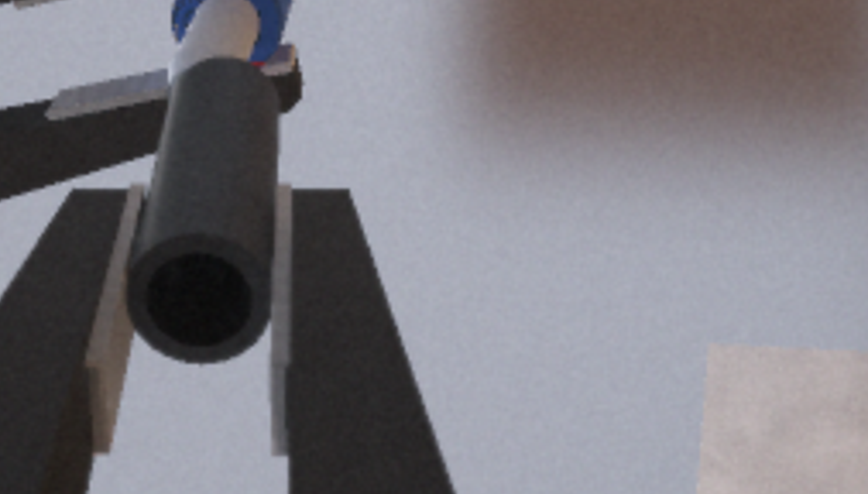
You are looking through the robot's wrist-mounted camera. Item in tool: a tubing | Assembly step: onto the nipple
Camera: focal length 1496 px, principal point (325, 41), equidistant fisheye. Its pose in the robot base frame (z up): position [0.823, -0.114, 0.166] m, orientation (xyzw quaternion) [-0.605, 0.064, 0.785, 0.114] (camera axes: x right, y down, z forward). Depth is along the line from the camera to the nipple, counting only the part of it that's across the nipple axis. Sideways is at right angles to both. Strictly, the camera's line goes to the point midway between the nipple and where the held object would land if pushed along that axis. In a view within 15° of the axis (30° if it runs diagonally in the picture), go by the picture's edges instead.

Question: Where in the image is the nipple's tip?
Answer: (196, 95)
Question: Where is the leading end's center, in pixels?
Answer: (224, 108)
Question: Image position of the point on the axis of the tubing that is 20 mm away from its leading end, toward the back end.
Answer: (215, 178)
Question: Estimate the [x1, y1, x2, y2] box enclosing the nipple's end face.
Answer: [167, 67, 225, 122]
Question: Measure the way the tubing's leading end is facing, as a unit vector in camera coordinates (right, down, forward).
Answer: [-0.02, -0.31, 0.95]
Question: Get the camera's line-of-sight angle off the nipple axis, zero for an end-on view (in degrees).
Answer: 22
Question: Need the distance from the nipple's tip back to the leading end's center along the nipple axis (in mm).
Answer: 0.6
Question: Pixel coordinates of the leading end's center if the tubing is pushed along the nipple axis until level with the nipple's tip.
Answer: (225, 106)
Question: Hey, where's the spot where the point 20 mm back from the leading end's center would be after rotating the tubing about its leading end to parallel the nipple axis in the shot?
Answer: (199, 178)
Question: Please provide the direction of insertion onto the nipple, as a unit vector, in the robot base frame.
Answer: [-0.82, 0.53, 0.20]
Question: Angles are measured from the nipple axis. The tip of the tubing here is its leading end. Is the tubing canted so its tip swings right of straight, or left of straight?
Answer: Left
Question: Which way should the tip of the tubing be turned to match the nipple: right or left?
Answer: Right
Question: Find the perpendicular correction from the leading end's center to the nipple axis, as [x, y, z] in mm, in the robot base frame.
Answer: [1.3, 0.8, 3.2]
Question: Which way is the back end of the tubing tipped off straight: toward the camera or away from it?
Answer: The back end is tipped toward the camera.
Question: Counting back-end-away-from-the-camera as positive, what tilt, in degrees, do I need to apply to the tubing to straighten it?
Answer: 2 degrees
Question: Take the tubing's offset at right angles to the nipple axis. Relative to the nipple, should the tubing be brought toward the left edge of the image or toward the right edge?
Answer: It should be brought toward the left edge.
